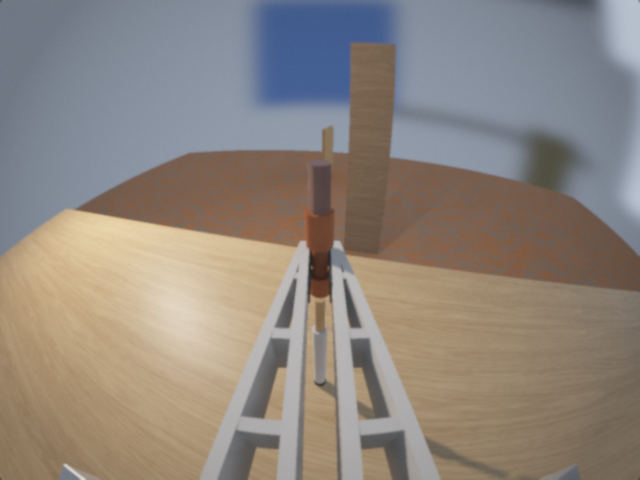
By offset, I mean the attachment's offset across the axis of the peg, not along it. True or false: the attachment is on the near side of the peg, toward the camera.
True
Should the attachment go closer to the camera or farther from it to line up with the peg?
Farther
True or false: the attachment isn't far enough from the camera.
True
